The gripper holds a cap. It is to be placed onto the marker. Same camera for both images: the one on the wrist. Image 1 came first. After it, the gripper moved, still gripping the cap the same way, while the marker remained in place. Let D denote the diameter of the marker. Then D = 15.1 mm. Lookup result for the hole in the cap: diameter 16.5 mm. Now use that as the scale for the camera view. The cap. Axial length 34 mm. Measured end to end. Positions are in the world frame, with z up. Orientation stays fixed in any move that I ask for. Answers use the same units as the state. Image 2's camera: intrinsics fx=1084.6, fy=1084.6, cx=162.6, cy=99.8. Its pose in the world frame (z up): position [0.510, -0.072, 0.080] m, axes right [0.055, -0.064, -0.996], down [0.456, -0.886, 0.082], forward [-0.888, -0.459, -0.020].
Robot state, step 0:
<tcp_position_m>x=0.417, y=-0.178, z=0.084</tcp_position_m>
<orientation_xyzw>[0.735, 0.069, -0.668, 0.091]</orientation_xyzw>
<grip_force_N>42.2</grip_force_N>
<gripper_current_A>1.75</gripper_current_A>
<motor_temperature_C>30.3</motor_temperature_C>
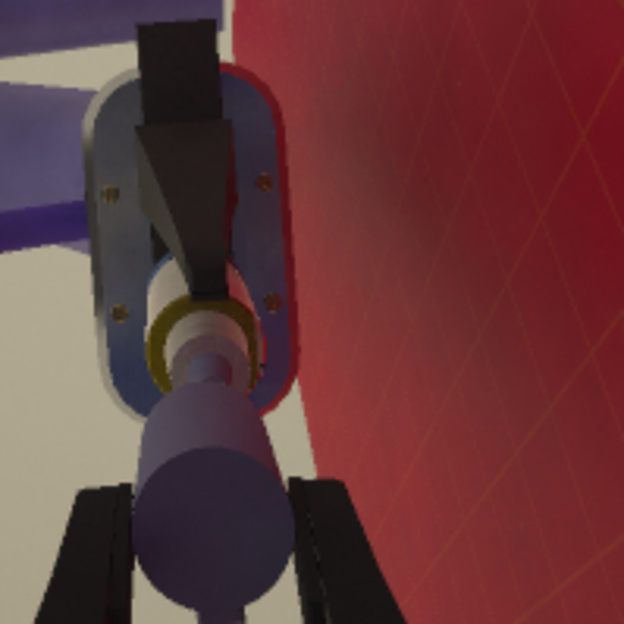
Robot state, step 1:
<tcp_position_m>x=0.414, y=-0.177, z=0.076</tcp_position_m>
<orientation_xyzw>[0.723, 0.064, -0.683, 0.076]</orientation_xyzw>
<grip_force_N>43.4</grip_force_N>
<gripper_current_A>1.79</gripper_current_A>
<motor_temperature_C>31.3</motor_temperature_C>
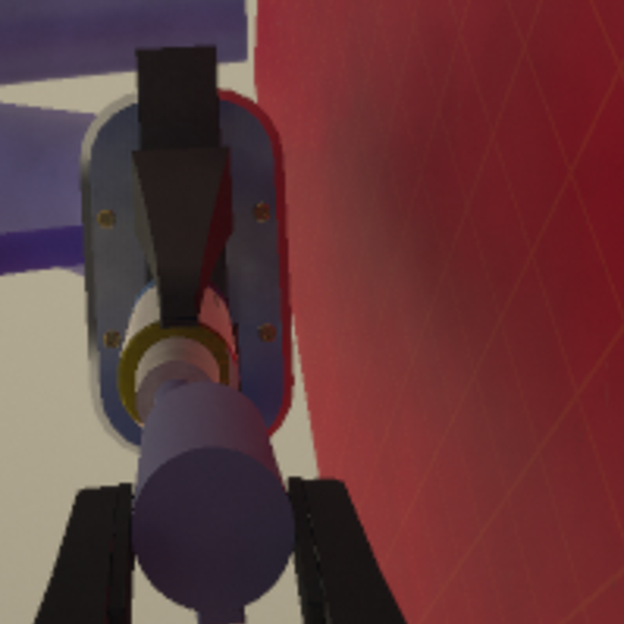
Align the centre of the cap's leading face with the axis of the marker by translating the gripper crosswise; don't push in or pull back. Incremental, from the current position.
x=0.000, y=0.000, z=0.004
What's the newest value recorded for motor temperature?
31.3 C
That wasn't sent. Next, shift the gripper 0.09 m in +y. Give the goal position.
x=0.414, y=-0.087, z=0.076
